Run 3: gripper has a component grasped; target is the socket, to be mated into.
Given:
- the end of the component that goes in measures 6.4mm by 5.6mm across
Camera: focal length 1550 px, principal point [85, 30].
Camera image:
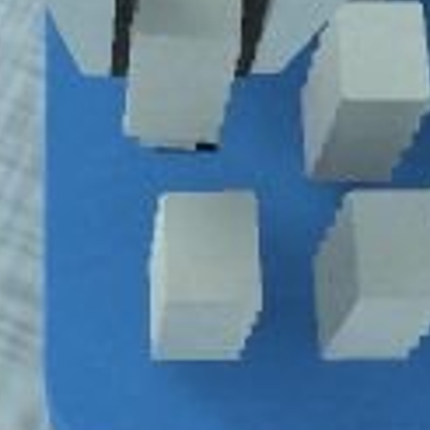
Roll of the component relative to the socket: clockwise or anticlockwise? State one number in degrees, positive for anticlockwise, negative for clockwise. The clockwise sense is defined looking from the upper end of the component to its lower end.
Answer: -5

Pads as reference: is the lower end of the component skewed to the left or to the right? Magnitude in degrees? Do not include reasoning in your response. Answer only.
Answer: 0°

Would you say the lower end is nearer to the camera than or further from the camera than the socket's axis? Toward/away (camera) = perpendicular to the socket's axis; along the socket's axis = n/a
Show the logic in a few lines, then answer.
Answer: Lower end at [167, 133], socket at [187, 135]
Gap along the axis ≈ 8.2 mm
Pushed straight in, it lands at [163, 157]
Its miss has a component of 26.3 px nearer to the camera
Scale that way ≈ 7.89 px/mm
Offset = 26.3 / 7.89 = 3.3 mm
Final answer: nearer

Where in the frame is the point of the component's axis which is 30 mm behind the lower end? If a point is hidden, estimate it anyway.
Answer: [184, 23]

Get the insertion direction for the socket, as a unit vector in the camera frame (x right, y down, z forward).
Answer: [-0.01, 0.41, 0.91]

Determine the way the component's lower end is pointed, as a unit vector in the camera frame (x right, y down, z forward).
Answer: [-0.01, 0.41, 0.91]

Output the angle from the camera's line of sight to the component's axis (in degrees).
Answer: 21°

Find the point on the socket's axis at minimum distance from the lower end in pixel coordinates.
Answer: [192, 110]

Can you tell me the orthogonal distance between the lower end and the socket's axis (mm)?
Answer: 4.0 mm

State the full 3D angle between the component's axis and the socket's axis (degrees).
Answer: 0°
